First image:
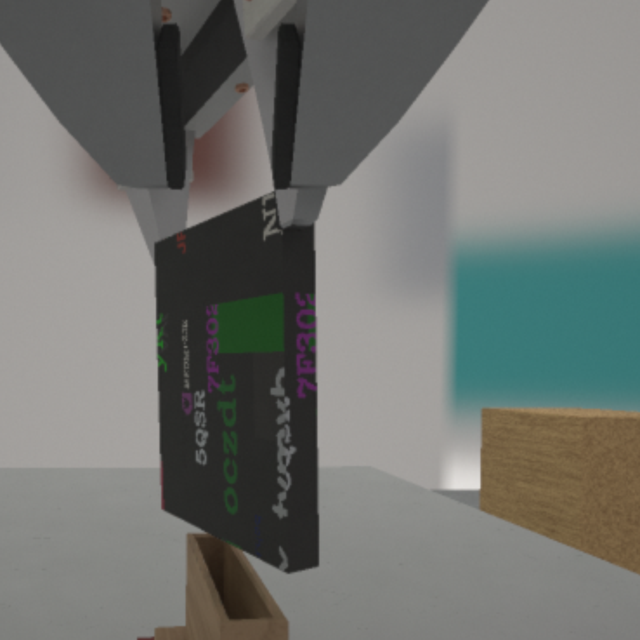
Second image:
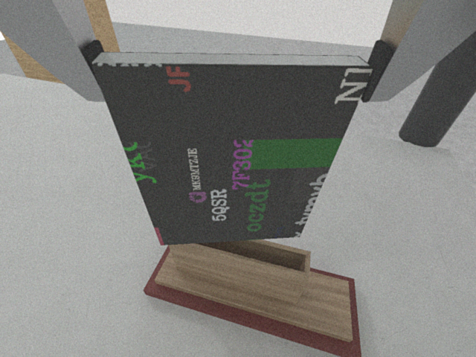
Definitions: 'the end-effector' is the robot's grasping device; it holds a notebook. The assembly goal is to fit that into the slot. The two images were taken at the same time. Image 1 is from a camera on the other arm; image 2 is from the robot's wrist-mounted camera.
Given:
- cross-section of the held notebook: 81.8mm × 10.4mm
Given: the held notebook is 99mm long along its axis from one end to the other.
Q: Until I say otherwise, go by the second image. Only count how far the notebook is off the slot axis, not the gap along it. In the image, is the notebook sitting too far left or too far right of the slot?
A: Left
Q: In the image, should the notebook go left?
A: No
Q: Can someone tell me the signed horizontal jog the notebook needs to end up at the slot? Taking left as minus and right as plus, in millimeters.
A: +4.2 mm
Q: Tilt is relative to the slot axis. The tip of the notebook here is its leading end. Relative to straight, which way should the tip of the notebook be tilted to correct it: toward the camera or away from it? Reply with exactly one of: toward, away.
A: toward
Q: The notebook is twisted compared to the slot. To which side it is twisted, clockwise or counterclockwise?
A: Counterclockwise
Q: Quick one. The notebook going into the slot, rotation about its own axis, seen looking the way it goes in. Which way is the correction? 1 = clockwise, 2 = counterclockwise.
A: 1
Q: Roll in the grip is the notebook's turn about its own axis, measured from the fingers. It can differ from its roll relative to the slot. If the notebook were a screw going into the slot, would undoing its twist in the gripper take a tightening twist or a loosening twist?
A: It would take a tightening twist of 5 degrees.
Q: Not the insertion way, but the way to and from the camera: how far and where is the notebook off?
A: 2.0 mm too far from the camera
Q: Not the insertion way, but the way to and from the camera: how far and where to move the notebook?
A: 2.0 mm closer to the camera
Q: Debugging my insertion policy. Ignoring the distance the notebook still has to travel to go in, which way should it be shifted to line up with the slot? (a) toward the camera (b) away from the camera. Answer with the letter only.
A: a
